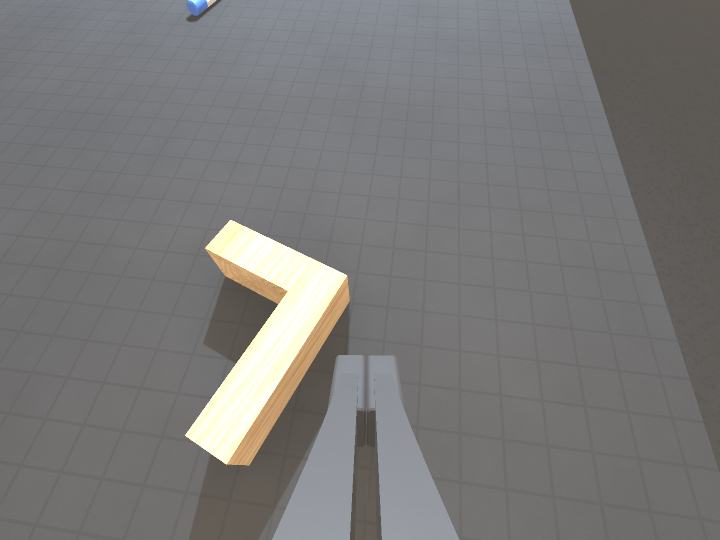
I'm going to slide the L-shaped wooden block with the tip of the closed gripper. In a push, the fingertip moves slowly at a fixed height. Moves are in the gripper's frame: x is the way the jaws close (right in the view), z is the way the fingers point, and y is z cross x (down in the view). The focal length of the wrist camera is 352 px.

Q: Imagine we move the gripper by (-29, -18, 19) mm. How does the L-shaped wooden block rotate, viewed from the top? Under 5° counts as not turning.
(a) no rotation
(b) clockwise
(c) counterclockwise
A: c
